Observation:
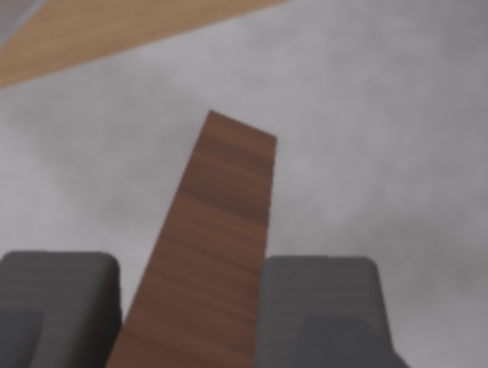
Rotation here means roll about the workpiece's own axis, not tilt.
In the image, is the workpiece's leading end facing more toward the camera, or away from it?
away
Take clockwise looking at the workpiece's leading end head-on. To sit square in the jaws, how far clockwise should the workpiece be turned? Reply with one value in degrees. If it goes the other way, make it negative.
+21.7
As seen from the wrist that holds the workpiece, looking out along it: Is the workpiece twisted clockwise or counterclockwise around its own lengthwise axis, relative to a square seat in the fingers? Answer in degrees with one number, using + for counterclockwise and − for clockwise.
-21.7
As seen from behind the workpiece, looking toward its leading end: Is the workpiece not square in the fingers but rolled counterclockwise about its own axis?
no
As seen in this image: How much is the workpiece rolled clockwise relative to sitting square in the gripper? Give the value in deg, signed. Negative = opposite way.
+21.7
